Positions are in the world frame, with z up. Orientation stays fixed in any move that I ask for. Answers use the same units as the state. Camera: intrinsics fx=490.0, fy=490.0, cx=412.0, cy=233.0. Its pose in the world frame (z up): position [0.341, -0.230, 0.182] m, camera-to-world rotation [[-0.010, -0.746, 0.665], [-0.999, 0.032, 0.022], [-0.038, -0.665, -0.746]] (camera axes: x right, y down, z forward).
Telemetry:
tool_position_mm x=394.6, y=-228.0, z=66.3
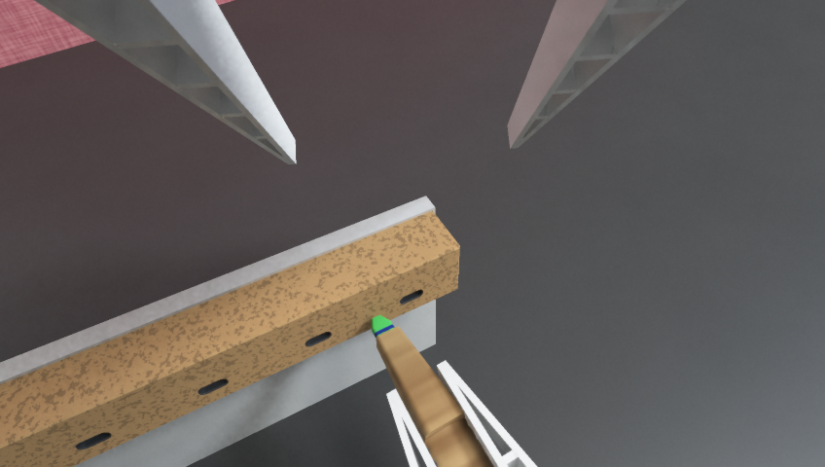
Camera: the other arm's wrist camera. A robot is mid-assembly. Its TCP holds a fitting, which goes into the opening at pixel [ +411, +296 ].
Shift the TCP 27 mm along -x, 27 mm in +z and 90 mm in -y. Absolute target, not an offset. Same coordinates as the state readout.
x=367.6, y=-318.0, z=93.3
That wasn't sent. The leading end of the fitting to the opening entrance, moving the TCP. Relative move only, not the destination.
x=6.0, y=-9.9, z=0.8
